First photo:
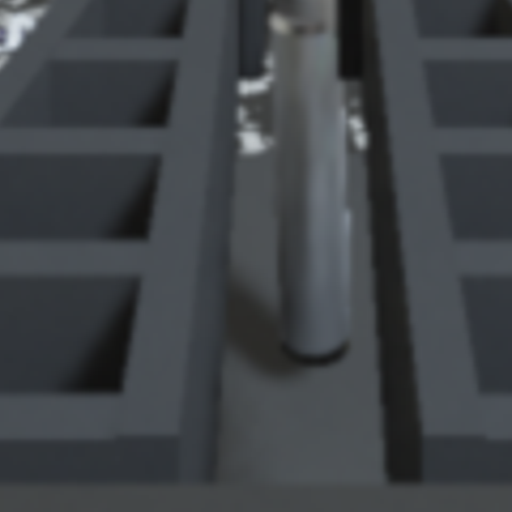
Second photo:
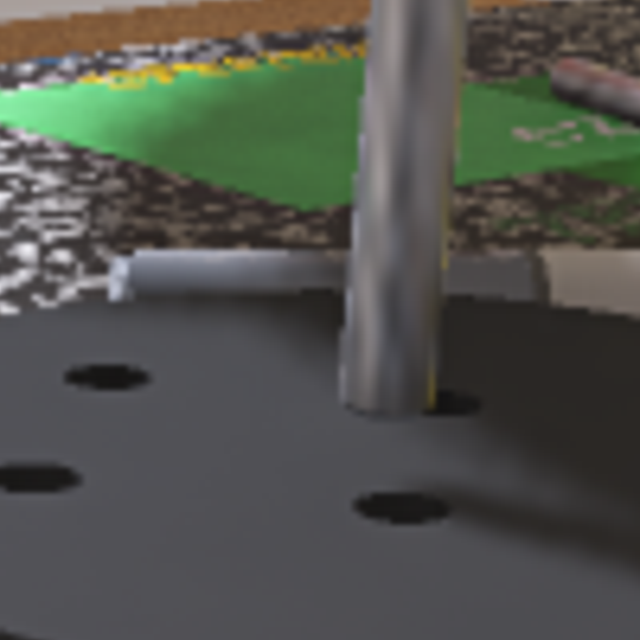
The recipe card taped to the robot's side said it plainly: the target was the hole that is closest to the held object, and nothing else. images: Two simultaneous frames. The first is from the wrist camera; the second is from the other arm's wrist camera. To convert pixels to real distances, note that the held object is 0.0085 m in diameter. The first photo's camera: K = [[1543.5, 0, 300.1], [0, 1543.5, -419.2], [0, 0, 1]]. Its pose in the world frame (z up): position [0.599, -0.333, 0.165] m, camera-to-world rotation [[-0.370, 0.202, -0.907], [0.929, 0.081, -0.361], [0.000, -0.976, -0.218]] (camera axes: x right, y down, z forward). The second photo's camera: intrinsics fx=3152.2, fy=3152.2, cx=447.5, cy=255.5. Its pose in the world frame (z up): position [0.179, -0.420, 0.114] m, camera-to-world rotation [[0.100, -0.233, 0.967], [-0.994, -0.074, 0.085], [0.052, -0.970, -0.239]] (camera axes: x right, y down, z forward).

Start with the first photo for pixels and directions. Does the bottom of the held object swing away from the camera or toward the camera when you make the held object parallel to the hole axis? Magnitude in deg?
2° away

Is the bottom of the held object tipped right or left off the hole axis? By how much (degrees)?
1° right

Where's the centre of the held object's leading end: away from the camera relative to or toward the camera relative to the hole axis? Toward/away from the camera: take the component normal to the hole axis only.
Toward

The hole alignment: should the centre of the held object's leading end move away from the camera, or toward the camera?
Away
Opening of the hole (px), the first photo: (315, 343)
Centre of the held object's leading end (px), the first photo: (314, 336)
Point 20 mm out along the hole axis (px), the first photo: (315, 204)
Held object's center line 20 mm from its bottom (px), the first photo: (310, 187)
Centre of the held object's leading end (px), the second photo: (385, 407)
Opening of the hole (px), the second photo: (401, 507)
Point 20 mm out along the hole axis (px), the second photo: (412, 285)
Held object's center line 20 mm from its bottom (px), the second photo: (404, 190)
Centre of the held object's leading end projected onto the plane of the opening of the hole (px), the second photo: (382, 481)
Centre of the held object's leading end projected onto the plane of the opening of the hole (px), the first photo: (314, 385)
